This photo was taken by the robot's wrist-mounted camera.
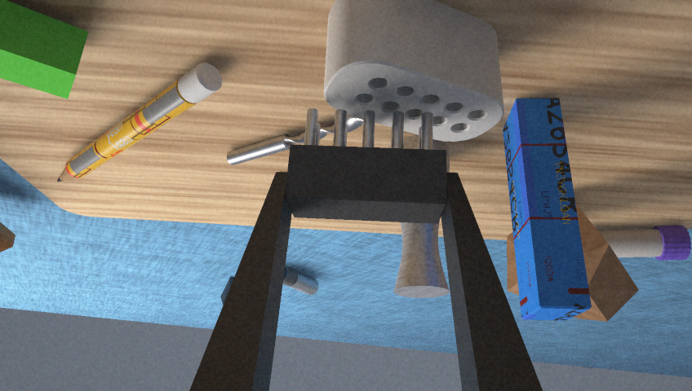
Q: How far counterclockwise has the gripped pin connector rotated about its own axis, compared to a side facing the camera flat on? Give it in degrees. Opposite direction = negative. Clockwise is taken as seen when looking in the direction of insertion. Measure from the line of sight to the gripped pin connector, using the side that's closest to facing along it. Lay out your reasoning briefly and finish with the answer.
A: Across its leading end, its midline runs from [309, 117] to [430, 121]
Square to the camera, that would run from [308, 117] to [430, 122]
So it's rolled about 1° counterclockwise
Answer: +1
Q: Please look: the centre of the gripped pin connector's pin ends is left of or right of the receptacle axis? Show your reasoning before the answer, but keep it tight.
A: Leading end at [369, 119], receptacle at [422, 107]
Gap along the axis ≈ 1.9 mm
Pushed straight in, it lands at [369, 114]
Its miss has a component of 52.4 px left
Scale that way ≈ 3.53 px/mm
Offset = 52.4 / 3.53 = 14.8 mm
Answer: left
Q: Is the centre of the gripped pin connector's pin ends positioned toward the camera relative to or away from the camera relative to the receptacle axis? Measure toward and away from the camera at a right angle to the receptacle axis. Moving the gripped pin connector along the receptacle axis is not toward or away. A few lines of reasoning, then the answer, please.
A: Leading end at [369, 119], receptacle at [422, 107]
Gap along the axis ≈ 1.9 mm
Pushed straight in, it lands at [369, 114]
Its miss has a component of 5.6 px away from the camera
Scale that way ≈ 1.91 px/mm
Offset = 5.6 / 1.91 = 2.9 mm
Answer: away
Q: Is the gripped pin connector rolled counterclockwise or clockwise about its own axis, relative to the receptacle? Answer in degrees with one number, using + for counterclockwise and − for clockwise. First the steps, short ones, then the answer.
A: Across its leading end, its midline runs from [309, 117] to [430, 121]
Matched to the receptacle, that would run from [313, 103] to [421, 134]
So it's rolled about 27° counterclockwise
Answer: +27
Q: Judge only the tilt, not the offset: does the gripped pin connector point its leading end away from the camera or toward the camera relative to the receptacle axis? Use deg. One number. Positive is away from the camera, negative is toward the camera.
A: -2
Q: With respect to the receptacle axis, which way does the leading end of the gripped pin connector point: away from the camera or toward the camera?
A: toward
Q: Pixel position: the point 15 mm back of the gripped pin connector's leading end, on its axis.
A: [367, 167]
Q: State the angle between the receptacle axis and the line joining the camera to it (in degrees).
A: 57
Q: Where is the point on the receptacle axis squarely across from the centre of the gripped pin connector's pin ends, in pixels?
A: [422, 113]
